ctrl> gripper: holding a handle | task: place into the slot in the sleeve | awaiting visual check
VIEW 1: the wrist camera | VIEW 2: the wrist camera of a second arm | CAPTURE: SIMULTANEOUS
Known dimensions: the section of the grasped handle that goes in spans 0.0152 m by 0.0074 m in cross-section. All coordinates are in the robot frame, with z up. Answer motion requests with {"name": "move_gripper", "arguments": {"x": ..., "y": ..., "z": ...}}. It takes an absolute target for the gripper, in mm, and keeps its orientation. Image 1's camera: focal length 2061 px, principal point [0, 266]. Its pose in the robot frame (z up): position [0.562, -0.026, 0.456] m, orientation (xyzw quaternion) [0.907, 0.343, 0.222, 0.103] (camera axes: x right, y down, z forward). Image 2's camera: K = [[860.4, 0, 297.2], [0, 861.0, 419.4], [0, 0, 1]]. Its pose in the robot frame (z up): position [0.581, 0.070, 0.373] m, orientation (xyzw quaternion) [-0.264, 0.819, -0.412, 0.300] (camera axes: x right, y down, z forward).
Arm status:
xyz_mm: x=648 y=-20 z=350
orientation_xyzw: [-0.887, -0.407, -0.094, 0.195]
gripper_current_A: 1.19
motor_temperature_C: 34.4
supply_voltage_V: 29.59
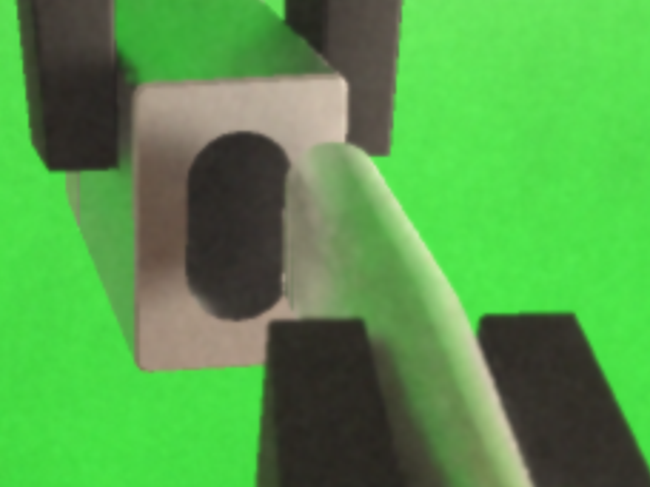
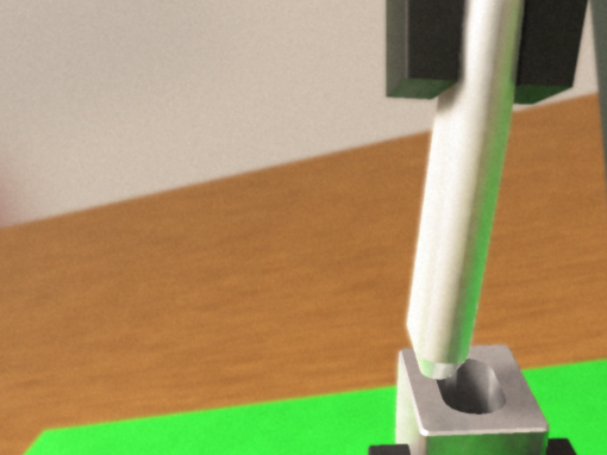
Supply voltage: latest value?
29.59 V
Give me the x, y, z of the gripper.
x=648 y=-20 z=350
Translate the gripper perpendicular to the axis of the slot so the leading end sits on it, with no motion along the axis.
{"name": "move_gripper", "arguments": {"x": 646, "y": -26, "z": 349}}
